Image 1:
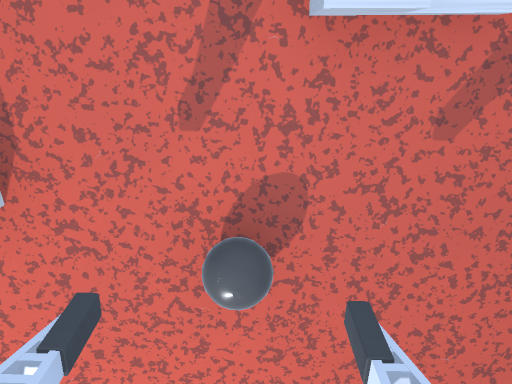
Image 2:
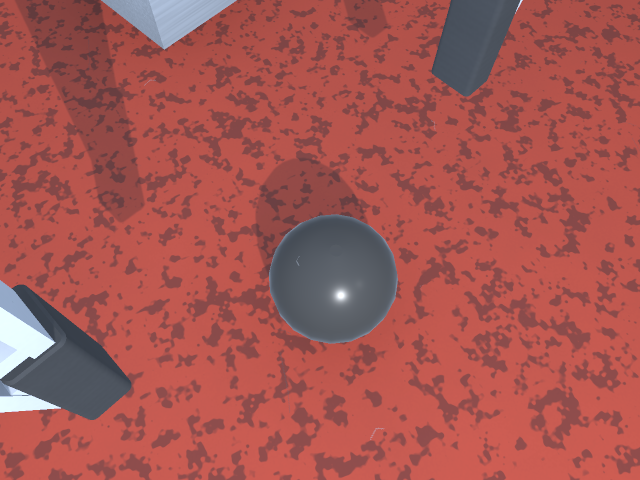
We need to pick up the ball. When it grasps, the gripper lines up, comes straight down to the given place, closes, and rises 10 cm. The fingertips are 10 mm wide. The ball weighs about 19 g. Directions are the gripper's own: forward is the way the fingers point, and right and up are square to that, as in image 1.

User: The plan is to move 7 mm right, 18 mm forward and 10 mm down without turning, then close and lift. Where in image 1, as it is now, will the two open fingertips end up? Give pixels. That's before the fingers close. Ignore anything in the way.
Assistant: (130, 299) and (349, 306)

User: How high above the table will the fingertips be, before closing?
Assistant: 43 mm

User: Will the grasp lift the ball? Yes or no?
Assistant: No
